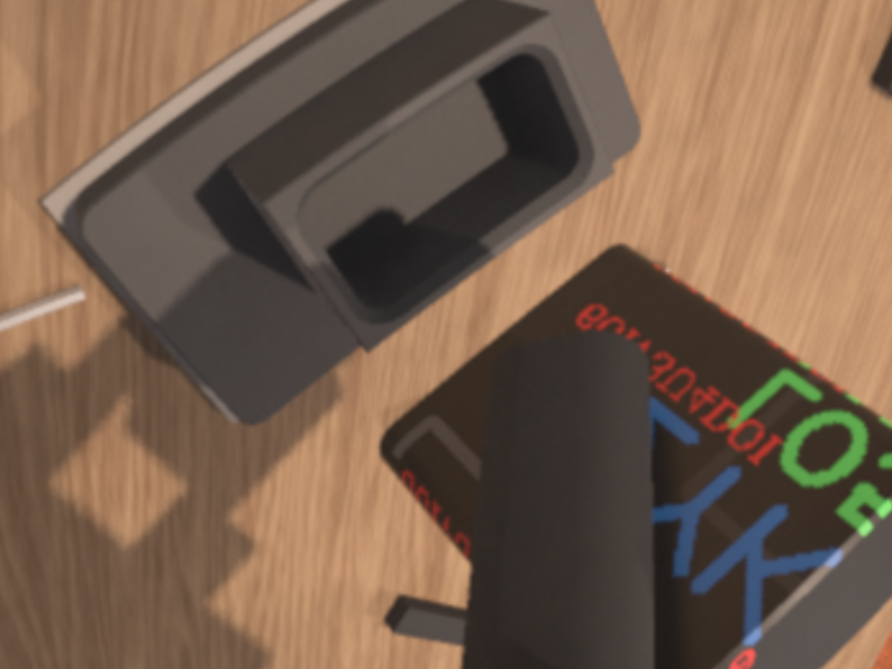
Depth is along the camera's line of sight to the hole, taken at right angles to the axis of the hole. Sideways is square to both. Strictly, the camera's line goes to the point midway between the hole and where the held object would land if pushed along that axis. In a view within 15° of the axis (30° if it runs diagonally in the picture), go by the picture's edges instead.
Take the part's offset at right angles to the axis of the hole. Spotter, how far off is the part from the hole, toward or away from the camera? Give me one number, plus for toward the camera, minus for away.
-10.5 mm
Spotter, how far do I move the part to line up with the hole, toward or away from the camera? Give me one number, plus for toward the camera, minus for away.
+10.5 mm
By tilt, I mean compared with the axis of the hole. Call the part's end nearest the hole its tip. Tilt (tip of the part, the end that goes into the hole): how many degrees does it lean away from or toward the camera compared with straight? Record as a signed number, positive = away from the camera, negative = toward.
-5.4°
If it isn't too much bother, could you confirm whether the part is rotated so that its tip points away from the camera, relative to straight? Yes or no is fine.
No
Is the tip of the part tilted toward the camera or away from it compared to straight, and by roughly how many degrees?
Toward the camera, 5.4°
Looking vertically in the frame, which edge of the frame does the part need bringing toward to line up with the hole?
The top edge
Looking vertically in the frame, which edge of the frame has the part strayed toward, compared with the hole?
The bottom edge
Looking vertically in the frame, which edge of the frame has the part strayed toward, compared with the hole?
The bottom edge
